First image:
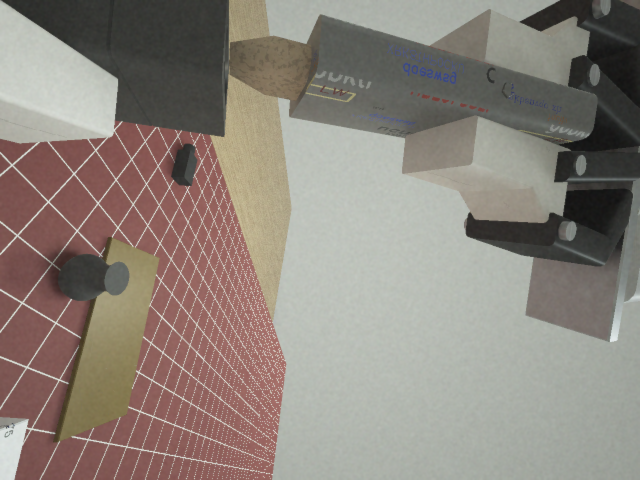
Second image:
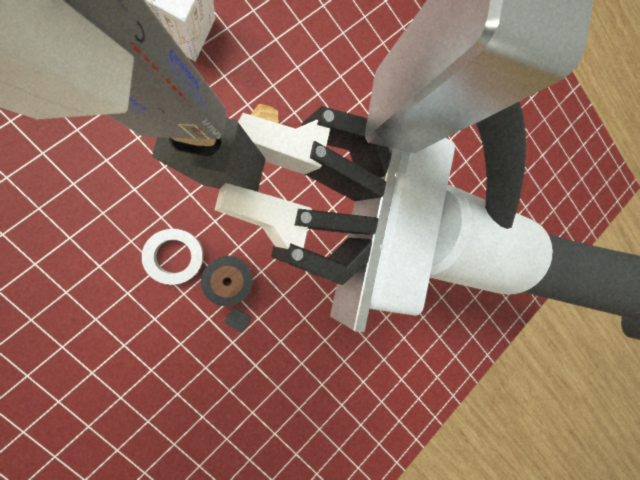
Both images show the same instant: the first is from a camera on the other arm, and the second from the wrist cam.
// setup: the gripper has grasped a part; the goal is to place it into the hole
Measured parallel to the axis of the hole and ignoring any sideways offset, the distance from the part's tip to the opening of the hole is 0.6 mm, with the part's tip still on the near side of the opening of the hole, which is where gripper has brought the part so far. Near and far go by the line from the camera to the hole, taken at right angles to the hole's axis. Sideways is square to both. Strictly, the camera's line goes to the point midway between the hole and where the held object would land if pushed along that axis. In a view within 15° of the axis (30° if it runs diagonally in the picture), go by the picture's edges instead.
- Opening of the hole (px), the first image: (226, 69)
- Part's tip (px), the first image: (229, 59)
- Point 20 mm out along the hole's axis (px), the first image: (326, 91)
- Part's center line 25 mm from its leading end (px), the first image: (358, 88)
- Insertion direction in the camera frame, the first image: [-0.96, -0.06, -0.29]
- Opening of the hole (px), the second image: (194, 139)
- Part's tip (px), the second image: (204, 140)
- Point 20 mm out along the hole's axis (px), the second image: (154, 105)
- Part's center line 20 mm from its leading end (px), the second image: (165, 106)
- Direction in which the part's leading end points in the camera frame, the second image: [0.08, 0.08, 0.99]
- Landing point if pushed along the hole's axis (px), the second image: (204, 141)
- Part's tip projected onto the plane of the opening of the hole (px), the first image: (226, 58)
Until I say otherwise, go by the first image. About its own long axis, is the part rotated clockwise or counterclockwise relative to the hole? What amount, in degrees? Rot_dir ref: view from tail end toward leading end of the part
8° counterclockwise
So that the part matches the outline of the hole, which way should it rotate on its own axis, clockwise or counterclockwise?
Clockwise
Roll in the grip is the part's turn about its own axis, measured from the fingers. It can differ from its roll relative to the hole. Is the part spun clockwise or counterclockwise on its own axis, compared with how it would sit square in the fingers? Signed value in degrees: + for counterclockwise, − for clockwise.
0
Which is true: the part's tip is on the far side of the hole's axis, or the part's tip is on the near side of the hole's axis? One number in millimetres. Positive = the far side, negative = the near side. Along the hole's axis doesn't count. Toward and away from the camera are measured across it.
-3
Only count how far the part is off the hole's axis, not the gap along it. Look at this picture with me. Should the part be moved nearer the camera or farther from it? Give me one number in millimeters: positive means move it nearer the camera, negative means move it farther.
-3 mm
